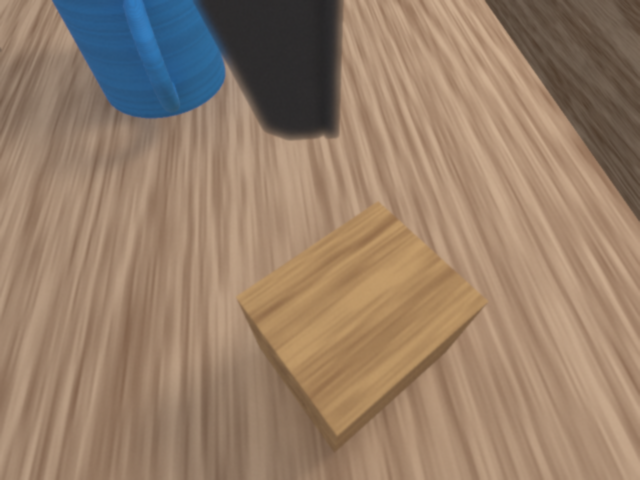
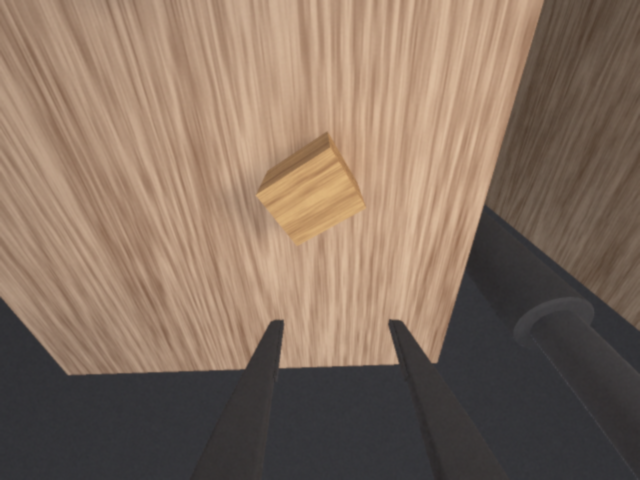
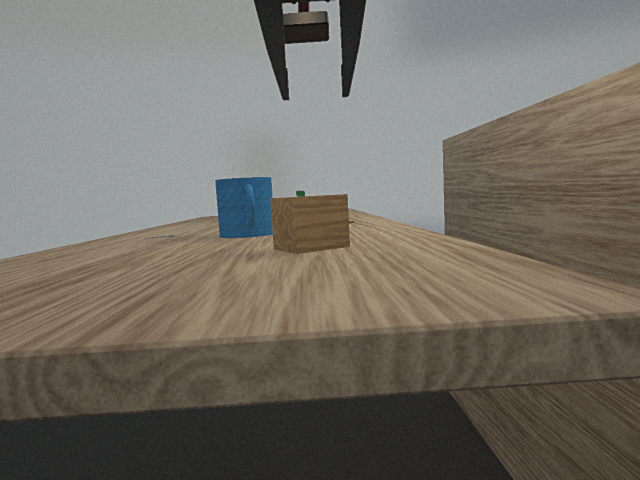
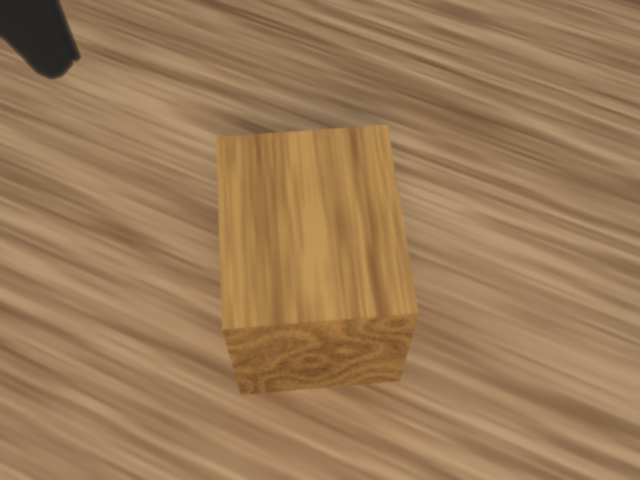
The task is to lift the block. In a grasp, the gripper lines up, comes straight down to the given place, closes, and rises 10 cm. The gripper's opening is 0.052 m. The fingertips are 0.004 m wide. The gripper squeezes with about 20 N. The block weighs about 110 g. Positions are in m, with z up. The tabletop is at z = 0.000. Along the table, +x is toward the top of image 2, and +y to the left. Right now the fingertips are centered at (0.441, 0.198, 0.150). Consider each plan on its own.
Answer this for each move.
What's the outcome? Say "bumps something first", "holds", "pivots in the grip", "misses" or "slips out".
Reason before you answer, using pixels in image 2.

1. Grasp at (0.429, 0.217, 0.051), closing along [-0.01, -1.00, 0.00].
Open fingertips: (273, 238) and (337, 238)
Their height above the table: 0.051 m
Way in: clear.
The fingers overlap it by 0.005 m from their tips.
They meet a corner or a slope.
That's too steep for friction to hold.
Answer: slips out

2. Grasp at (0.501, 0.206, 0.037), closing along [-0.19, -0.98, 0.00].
Open fingertips: (284, 137) and (354, 150)
Their height above the table: 0.037 m
Way in: clear.
The fingers overlap it by 0.019 m from their tips.
They meet a corner or a slope.
That's too steep for friction to hold.
Answer: slips out
